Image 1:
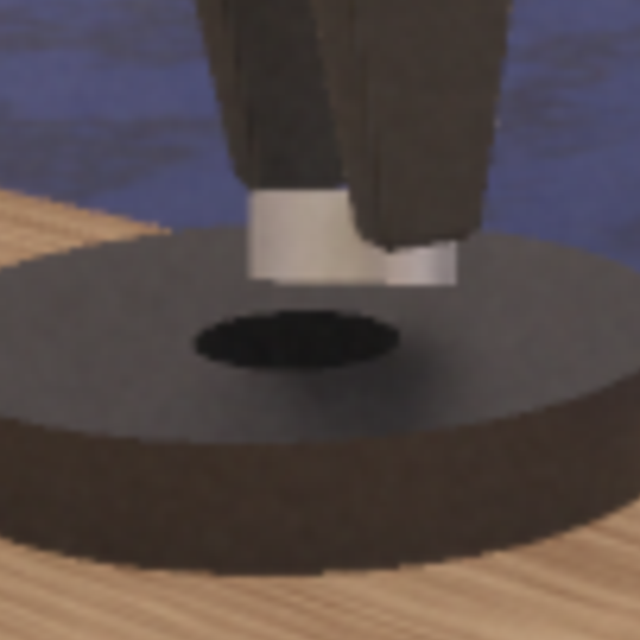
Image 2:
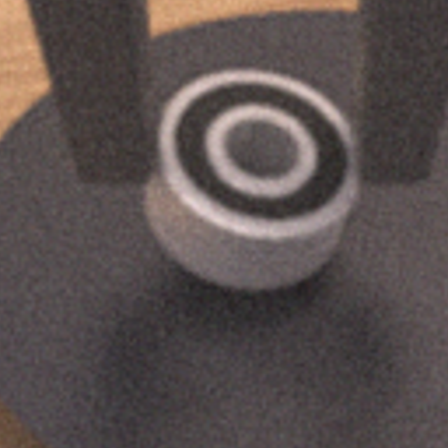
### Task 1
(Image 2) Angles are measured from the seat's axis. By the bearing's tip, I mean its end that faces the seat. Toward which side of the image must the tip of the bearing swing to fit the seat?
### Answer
Right

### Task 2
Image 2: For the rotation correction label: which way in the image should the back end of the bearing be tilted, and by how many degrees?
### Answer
Left, 12°

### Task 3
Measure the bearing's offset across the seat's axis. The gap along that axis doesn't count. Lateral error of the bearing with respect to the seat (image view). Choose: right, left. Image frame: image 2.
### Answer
Left

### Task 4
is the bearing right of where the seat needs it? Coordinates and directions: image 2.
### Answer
no

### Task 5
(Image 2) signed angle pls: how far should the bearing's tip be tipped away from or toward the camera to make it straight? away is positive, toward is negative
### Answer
-11°

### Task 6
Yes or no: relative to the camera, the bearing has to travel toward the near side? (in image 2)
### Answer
No
